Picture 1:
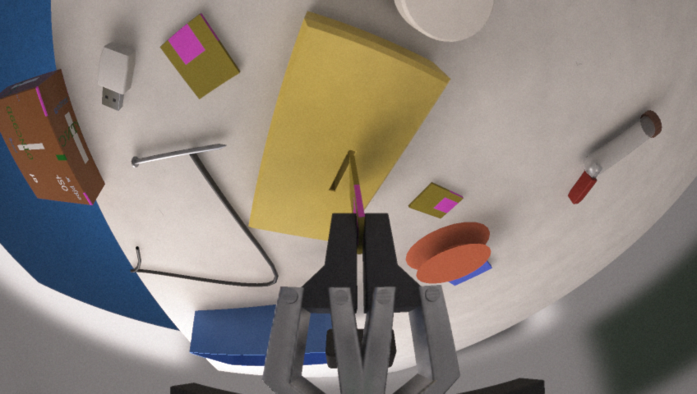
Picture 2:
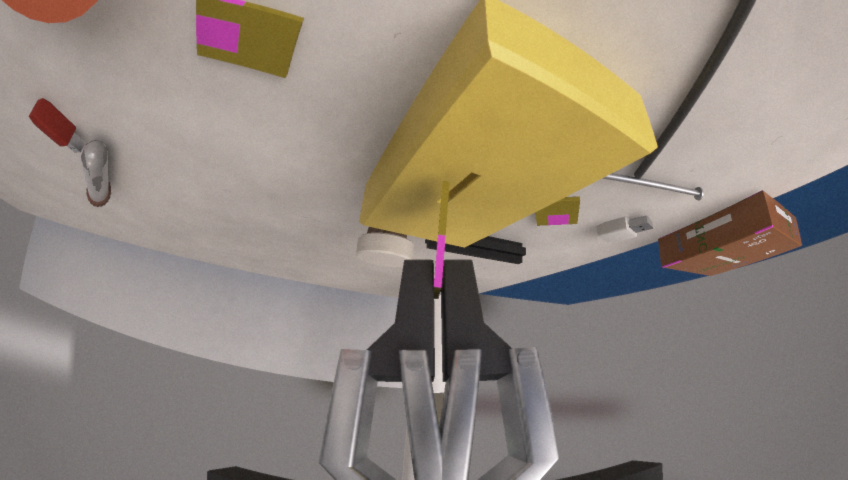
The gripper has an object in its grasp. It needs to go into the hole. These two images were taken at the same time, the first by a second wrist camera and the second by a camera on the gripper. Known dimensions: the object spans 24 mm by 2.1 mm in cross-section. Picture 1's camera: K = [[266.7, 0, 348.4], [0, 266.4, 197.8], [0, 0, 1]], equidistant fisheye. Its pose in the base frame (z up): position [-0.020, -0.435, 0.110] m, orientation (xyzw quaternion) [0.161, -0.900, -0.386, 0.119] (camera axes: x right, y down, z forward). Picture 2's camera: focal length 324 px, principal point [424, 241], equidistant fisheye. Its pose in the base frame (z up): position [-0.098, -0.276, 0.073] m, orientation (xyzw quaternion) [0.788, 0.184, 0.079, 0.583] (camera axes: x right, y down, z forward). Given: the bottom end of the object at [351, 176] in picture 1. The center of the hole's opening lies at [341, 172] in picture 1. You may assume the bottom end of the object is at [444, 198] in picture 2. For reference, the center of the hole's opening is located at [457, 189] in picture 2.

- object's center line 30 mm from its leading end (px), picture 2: [436, 287]
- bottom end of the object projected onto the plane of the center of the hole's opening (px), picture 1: [351, 171]
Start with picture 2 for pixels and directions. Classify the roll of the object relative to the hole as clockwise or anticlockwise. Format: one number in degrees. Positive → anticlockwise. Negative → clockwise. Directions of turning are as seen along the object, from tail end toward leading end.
23
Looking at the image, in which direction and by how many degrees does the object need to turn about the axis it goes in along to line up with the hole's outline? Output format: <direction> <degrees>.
clockwise 23
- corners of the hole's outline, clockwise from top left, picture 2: [437, 201], [471, 173], [479, 175], [444, 203]
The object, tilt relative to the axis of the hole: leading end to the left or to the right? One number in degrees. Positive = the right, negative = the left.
0
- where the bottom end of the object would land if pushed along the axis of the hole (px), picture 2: [444, 188]
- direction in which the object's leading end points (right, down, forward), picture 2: [0.09, -0.95, 0.30]
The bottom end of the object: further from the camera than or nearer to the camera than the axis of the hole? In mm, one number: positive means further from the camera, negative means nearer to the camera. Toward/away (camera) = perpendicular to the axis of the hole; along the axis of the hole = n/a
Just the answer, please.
0
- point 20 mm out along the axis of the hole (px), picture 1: [345, 205]
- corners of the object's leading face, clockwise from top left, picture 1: [349, 155], [354, 155], [354, 195], [349, 195]
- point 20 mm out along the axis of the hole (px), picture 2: [453, 246]
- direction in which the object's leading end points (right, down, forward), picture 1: [-0.09, -0.73, 0.68]
